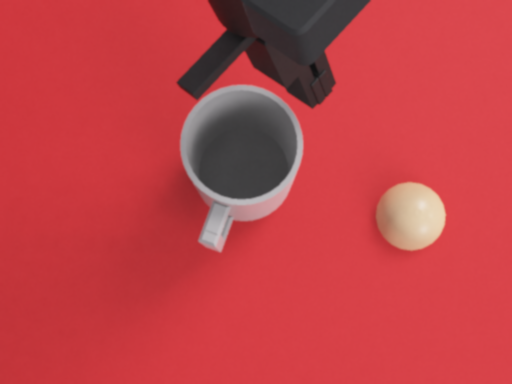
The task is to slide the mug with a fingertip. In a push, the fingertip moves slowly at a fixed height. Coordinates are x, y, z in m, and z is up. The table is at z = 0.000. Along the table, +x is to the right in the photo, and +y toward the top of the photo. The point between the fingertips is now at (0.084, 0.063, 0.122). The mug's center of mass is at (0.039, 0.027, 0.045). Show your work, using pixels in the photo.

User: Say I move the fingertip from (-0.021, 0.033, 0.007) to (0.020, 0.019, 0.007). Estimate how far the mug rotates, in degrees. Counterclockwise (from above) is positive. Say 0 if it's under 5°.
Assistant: Center of mass: (240, 169)
Path: (164, 170) to (216, 188)
Looking along the push, its line passes 0.014 m right of the center of mass.
Pushing on the right turns it counterclockwise.
Answer: 13
